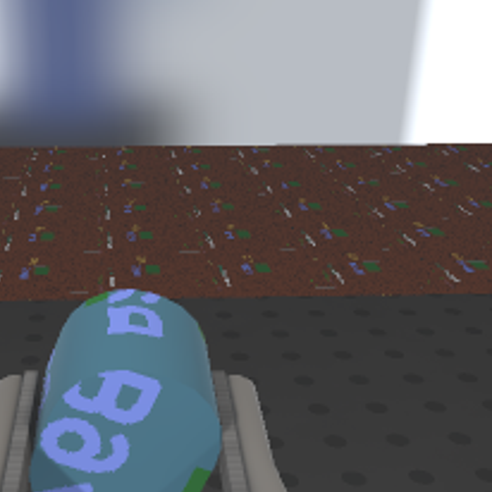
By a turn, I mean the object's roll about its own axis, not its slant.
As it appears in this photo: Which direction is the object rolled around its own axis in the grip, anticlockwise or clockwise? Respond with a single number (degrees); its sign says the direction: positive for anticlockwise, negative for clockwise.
-21.2
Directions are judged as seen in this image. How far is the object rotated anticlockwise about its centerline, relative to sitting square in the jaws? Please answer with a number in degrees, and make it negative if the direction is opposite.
-21.2
